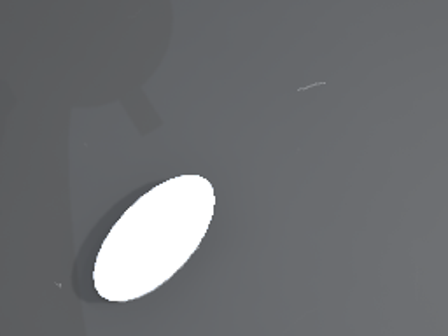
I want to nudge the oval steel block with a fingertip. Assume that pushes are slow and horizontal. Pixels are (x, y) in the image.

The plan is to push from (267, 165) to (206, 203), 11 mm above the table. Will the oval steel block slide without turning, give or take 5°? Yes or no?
Yes
